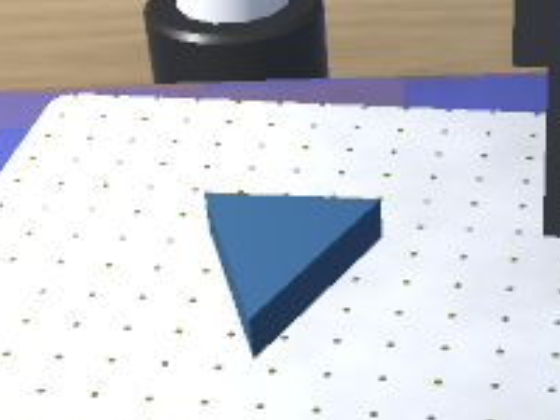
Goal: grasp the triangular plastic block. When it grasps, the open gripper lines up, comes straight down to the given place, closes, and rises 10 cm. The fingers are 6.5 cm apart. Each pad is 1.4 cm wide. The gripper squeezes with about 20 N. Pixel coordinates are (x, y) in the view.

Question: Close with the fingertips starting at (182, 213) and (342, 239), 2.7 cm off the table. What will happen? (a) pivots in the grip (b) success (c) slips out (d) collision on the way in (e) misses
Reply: e
